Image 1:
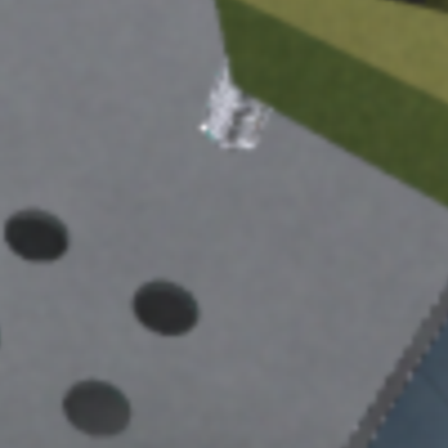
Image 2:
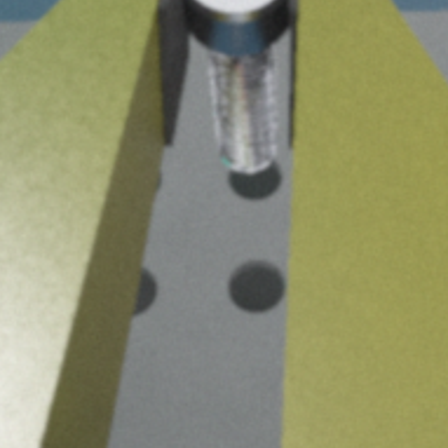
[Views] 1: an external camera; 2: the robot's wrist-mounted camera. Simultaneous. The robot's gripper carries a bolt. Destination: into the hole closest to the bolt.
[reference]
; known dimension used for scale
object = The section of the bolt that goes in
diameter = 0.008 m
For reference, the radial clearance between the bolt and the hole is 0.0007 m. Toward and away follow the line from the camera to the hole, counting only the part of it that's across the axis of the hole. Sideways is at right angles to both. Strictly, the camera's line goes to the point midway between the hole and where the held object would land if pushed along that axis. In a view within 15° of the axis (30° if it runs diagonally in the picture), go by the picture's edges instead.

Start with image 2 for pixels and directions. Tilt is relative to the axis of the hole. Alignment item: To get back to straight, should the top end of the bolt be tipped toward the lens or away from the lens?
The top end should be tipped 3° away from the lens.
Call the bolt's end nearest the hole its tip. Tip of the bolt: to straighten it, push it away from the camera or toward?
Toward
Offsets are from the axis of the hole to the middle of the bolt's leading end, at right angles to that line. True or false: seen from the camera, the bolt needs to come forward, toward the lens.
False
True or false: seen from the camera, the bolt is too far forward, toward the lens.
True
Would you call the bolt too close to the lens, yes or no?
Yes
